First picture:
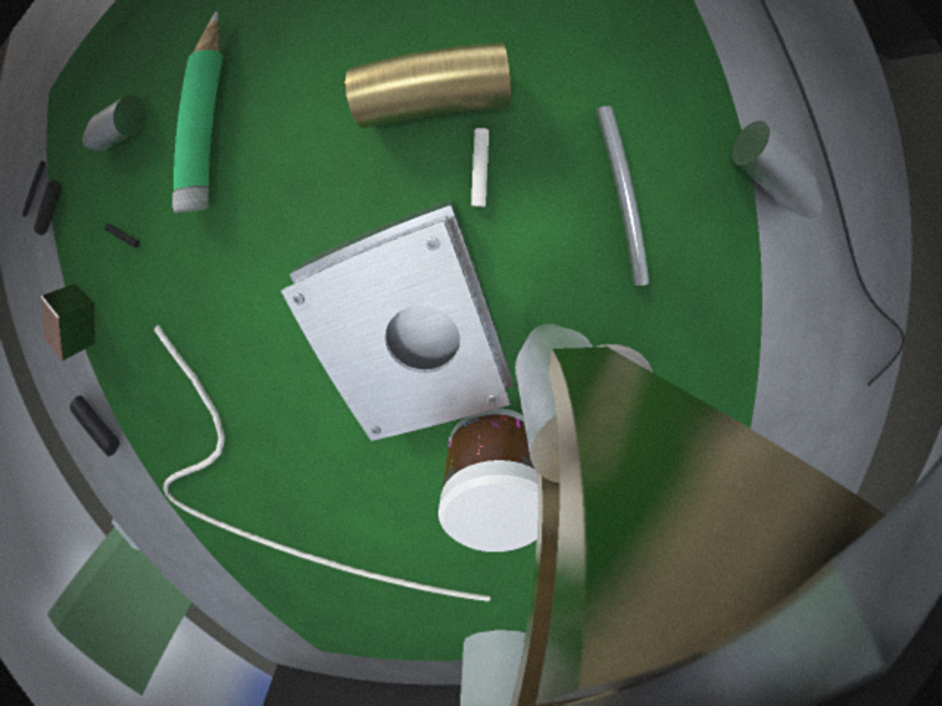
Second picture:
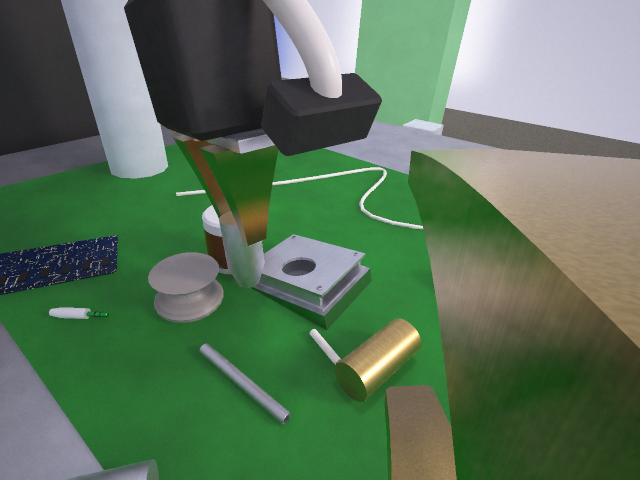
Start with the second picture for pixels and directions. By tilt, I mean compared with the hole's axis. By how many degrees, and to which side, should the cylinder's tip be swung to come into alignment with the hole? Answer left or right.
2 degrees, right
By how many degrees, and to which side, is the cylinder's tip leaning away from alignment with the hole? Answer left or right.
2 degrees, left
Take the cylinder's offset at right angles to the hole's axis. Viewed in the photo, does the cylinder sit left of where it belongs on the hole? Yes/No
Yes
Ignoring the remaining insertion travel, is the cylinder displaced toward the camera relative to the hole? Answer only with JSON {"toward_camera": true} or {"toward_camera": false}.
{"toward_camera": true}
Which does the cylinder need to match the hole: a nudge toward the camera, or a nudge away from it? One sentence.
It needs a nudge away from the camera.
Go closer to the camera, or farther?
Farther.
